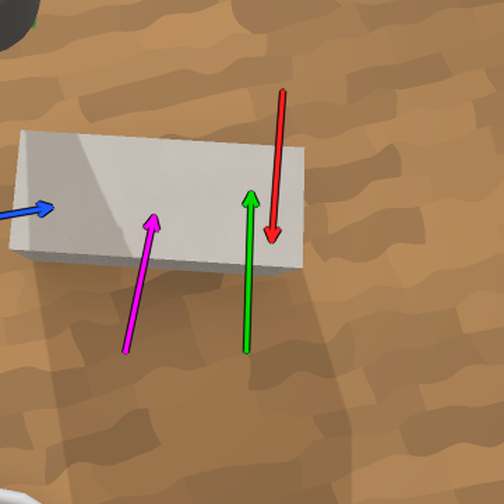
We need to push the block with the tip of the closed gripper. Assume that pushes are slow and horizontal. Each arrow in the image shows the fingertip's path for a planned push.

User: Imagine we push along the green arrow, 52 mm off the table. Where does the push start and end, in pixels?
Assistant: From (246, 351) to (251, 193)

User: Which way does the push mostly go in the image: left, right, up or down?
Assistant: up

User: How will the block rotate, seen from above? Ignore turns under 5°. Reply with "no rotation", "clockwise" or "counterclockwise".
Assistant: counterclockwise
